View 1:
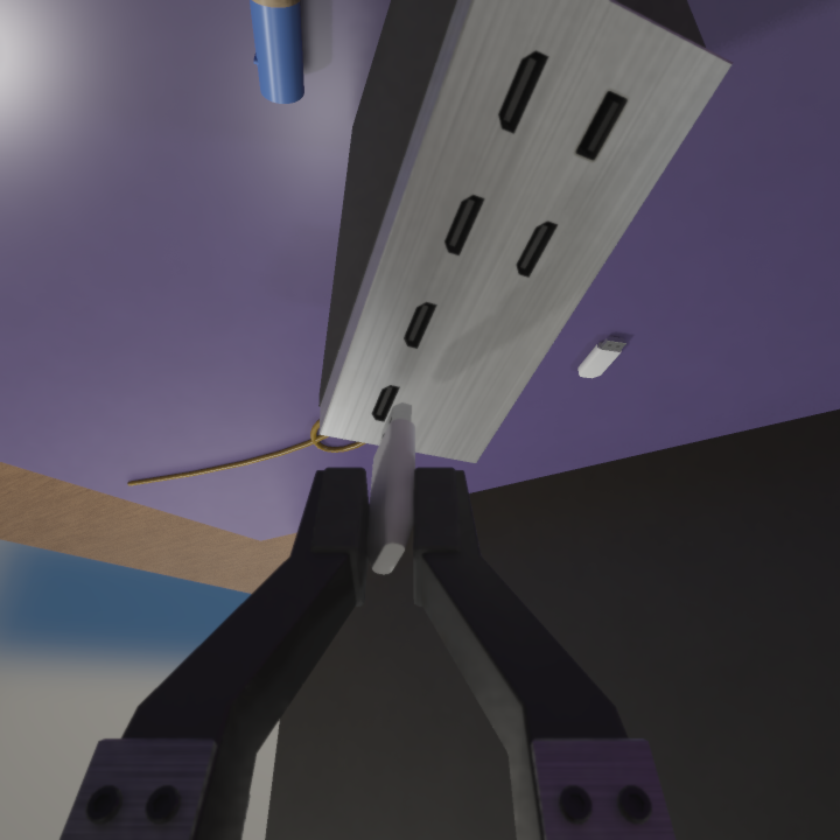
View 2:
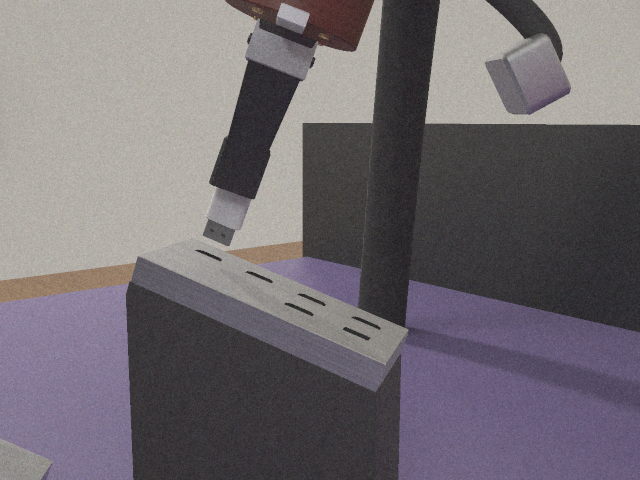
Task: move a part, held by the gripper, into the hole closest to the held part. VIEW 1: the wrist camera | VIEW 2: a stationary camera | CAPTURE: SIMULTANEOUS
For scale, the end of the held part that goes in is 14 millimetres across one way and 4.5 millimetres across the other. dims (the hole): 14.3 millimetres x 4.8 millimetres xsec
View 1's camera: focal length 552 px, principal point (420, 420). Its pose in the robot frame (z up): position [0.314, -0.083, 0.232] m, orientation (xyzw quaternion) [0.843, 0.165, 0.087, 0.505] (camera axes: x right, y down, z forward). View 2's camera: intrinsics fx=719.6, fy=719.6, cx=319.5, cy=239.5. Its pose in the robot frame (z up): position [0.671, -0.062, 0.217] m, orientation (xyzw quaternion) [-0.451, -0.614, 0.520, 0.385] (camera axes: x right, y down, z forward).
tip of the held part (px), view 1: (395, 420)
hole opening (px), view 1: (384, 403)
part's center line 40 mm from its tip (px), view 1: (389, 539)
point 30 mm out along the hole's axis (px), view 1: (390, 483)
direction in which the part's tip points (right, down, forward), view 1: [0.00, -0.66, 0.75]
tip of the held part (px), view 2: (216, 240)
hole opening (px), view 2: (209, 255)
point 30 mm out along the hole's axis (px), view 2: (226, 198)
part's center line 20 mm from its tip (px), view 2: (230, 202)
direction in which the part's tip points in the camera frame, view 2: [-0.35, 0.93, 0.15]
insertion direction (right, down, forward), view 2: [-0.31, 0.92, 0.25]
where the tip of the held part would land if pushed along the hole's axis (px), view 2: (211, 257)
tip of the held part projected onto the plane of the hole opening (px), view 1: (393, 399)
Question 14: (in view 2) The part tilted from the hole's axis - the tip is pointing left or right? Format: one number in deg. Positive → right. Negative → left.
-3
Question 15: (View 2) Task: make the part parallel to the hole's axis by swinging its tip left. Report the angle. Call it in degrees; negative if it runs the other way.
-3
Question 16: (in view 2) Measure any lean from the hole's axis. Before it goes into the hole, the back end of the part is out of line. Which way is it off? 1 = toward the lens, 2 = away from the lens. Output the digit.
2
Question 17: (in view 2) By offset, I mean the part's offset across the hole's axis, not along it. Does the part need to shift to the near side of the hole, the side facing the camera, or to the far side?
far
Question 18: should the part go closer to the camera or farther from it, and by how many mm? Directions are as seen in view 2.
farther from the camera, 3 mm
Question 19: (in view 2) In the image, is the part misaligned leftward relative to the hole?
No
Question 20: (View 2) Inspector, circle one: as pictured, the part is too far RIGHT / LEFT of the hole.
Right
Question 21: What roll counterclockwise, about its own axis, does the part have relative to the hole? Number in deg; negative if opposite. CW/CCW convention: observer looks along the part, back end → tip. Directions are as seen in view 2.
0
